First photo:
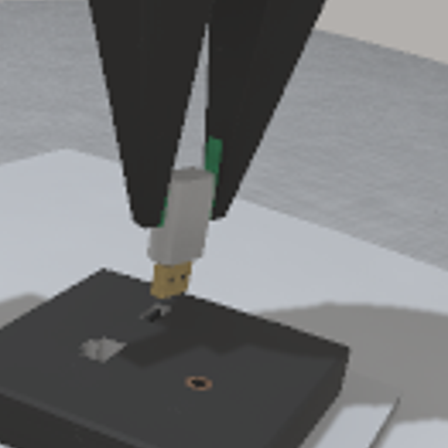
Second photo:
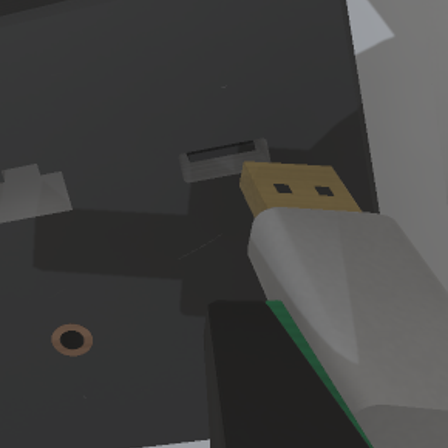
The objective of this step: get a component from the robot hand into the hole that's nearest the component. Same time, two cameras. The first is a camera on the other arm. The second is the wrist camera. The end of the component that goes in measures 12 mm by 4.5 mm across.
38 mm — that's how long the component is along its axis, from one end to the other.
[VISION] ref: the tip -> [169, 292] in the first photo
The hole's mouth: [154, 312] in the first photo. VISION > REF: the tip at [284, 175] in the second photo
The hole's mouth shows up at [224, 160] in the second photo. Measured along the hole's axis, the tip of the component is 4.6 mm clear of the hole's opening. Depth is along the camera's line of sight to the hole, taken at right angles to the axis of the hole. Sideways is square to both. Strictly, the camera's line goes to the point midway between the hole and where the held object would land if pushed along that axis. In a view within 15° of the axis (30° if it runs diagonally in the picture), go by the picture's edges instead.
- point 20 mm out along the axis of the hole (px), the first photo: [161, 251]
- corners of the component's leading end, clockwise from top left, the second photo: [243, 160], [331, 165], [325, 191], [238, 185]
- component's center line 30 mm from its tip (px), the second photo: [392, 364]
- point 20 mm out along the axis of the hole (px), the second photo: [274, 257]
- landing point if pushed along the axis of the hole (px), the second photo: [272, 156]
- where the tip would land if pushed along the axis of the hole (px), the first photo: [167, 306]
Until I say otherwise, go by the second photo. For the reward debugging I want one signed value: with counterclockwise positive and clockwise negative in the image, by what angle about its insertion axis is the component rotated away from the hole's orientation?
-17°
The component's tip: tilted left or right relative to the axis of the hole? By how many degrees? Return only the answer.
right, 2 degrees
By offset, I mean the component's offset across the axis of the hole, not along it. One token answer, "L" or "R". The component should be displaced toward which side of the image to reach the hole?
L
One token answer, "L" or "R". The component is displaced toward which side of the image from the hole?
R
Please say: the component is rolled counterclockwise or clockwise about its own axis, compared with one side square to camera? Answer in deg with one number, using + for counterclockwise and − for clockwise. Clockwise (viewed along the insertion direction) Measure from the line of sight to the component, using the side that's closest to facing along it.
-32
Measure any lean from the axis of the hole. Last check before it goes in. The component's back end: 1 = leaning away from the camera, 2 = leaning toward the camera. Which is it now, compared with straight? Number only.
1
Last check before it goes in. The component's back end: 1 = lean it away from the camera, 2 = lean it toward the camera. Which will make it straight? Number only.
2
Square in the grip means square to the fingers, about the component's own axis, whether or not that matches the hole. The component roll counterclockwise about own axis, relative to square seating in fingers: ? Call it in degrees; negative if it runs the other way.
0
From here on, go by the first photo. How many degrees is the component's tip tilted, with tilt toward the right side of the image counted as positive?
-2°
